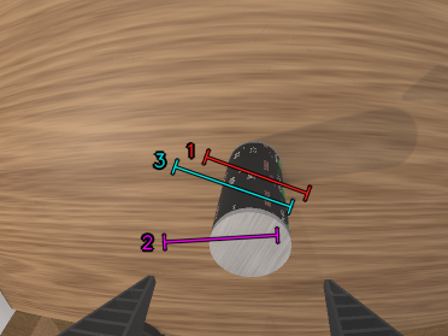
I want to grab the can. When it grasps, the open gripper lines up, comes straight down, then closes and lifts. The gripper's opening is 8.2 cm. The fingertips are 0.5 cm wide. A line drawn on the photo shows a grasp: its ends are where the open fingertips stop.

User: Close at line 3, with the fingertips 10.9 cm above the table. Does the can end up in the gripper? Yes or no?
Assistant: No
